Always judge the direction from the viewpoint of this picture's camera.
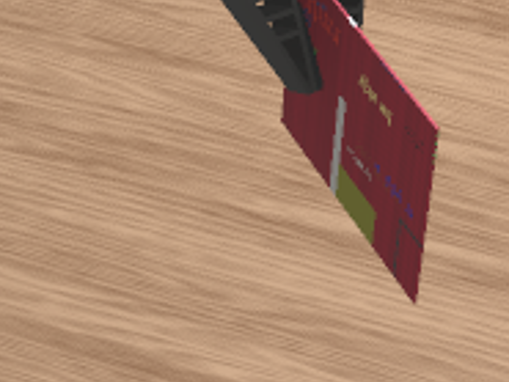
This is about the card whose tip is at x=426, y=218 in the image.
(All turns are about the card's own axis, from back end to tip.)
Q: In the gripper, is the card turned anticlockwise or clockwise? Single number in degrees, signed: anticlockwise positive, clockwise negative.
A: -8
